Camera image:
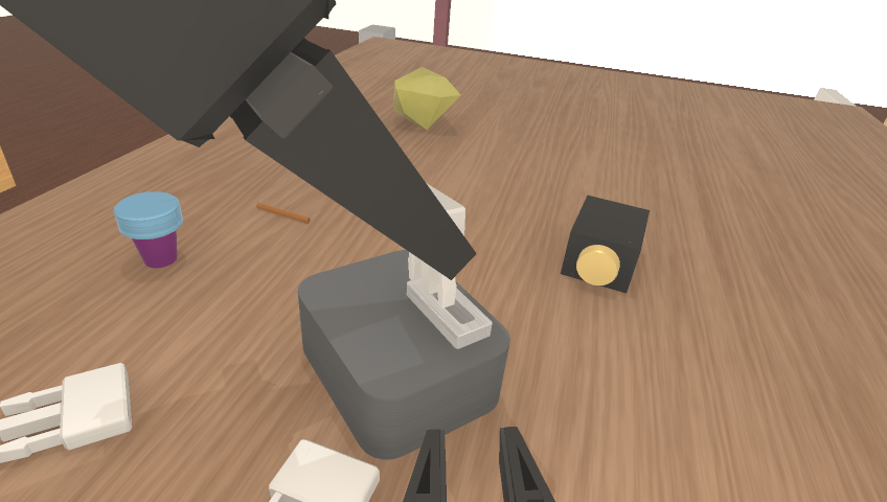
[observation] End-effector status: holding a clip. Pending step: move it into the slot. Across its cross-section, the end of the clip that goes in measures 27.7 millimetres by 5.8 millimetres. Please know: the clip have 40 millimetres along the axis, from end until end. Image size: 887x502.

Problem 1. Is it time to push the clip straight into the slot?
No. Swing the clip's back end 3° right and 5° closer to the camera, pivoting on its bottom. Move the clip 7.1 mm right and 5.4 mm farther from the camera. Then push it straight in.
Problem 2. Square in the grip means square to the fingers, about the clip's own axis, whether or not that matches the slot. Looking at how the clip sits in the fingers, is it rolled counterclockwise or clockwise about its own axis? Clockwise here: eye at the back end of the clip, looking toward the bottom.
Counterclockwise
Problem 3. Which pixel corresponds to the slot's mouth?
(448, 301)
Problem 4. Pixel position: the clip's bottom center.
(430, 290)
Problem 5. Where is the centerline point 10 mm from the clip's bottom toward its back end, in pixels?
(431, 268)
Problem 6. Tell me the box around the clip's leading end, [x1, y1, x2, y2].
[408, 274, 454, 308]
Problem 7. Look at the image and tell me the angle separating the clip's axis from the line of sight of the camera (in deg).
57°
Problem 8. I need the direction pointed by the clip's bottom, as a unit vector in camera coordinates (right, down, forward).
[-0.02, 0.88, 0.47]
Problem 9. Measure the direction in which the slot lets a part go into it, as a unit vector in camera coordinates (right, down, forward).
[-0.08, 0.83, 0.55]
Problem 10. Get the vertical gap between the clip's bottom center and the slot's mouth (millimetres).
8.6 mm
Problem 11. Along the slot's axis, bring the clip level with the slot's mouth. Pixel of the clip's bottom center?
(429, 307)
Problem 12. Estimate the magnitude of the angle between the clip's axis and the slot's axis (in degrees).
6°
